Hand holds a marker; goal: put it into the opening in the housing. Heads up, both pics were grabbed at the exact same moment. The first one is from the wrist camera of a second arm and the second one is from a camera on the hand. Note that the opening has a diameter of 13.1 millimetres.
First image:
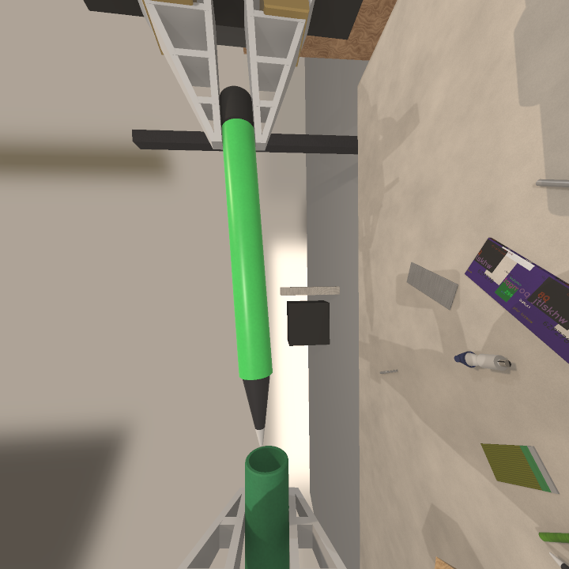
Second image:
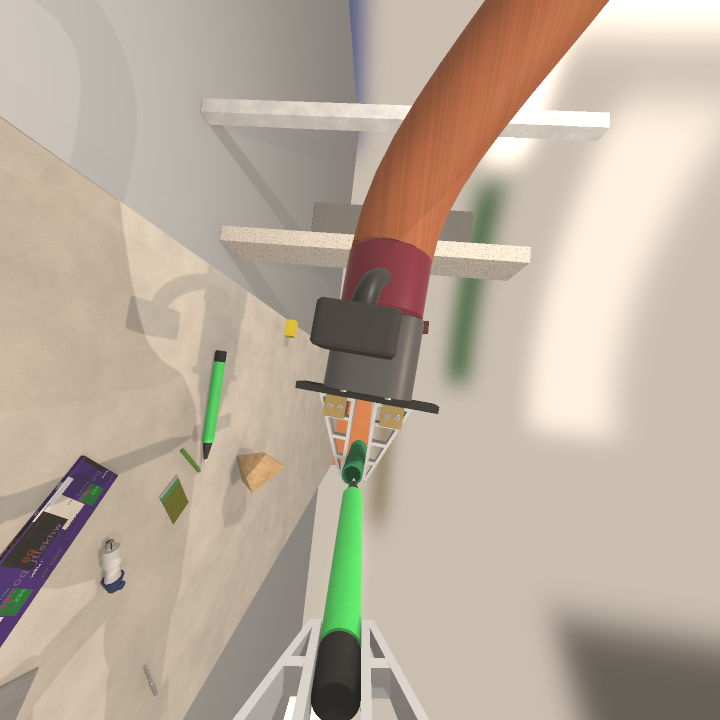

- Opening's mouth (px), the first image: (266, 458)
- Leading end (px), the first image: (261, 444)
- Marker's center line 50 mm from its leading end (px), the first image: (251, 310)
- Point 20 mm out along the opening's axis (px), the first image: (266, 402)
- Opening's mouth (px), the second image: (351, 474)
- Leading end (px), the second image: (353, 479)
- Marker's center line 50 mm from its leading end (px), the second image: (350, 517)
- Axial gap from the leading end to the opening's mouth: 4.3 mm
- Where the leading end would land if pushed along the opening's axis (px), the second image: (354, 476)
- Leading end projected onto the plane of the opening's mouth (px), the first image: (261, 457)
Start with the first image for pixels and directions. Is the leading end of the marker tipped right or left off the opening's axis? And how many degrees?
Right, 4°
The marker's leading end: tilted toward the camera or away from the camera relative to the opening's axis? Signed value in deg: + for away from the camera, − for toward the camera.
2
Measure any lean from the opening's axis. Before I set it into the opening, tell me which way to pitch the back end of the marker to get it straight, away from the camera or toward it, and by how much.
Away from the camera by 2°
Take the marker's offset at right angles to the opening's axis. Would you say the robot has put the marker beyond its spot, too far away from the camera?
Yes
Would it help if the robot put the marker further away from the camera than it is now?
No
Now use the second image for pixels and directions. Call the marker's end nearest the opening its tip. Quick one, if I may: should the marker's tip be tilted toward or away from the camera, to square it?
Toward
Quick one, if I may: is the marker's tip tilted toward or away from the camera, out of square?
Away
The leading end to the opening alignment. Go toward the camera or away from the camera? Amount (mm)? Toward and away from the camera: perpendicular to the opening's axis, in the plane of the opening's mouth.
Toward, 0.7 mm
